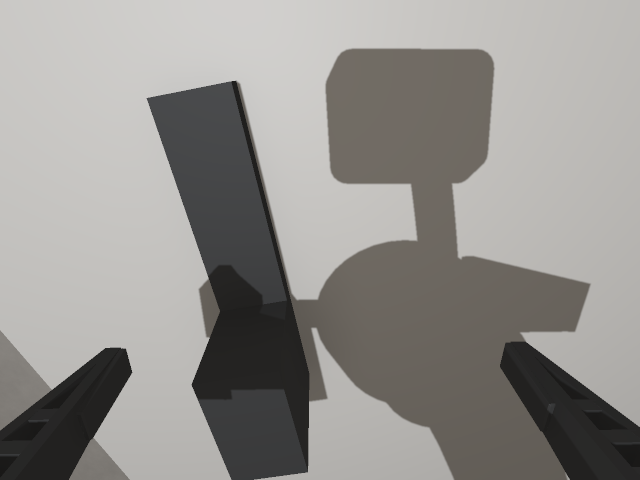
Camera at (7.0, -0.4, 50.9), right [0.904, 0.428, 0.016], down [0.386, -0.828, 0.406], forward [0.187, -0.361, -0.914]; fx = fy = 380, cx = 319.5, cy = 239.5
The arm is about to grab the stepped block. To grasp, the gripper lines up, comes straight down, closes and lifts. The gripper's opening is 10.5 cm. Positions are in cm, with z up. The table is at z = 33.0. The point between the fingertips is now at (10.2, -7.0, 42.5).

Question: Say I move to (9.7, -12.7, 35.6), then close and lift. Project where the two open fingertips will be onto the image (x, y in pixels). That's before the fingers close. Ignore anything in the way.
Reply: (153, 342) and (363, 339)

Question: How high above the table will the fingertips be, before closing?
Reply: 2.6 cm

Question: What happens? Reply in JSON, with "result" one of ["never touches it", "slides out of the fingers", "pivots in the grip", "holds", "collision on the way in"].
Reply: {"result": "holds"}
